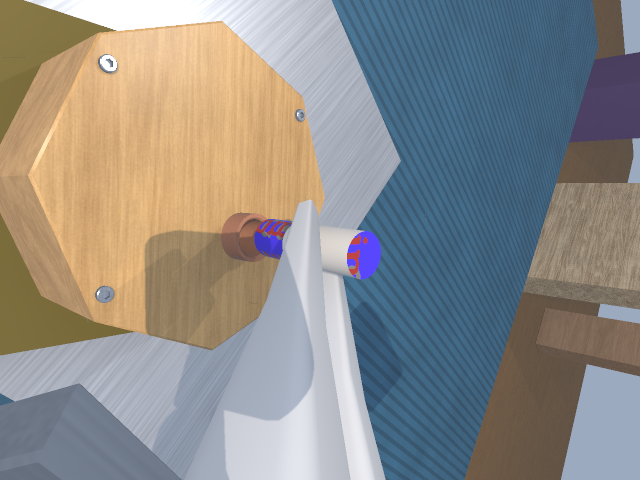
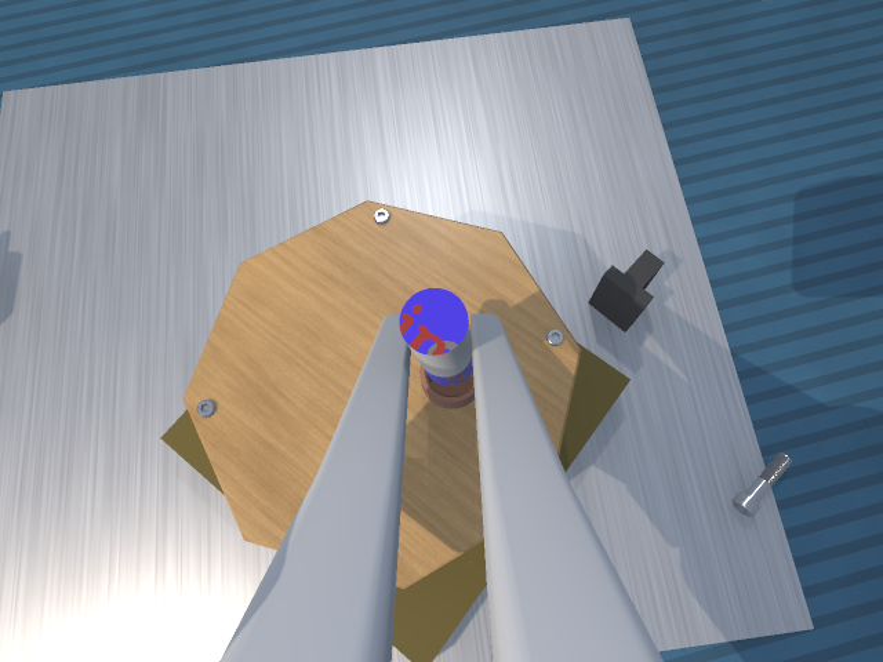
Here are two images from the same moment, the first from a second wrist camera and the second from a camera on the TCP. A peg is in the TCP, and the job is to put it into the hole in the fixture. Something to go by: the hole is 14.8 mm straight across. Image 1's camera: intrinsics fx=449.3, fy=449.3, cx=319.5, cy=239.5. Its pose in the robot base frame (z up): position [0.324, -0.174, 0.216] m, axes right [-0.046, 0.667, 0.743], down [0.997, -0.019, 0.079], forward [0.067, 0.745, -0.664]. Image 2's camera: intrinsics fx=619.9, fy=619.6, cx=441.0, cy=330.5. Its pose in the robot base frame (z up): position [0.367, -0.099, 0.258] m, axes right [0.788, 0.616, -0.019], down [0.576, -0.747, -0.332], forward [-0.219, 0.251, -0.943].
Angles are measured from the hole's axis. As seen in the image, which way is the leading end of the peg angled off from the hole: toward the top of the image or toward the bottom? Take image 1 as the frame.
top
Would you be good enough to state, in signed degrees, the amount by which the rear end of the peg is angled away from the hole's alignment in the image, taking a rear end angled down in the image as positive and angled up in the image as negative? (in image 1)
+2°
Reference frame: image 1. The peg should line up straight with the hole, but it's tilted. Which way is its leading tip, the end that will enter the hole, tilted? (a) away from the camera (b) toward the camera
a
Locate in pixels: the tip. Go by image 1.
(270, 237)
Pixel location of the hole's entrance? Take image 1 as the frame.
(255, 237)
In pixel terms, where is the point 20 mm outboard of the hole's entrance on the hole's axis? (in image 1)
(291, 242)
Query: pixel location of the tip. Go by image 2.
(449, 360)
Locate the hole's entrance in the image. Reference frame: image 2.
(451, 370)
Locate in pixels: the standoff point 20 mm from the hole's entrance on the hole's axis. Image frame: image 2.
(451, 350)
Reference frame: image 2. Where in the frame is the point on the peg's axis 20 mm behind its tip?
(444, 347)
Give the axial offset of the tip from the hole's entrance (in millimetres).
8.9
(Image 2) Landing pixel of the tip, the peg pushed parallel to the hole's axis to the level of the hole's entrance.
(449, 369)
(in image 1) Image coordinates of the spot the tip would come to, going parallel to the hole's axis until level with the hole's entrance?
(255, 236)
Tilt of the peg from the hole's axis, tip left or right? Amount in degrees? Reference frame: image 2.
3° right
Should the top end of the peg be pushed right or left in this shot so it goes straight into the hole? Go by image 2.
Right.
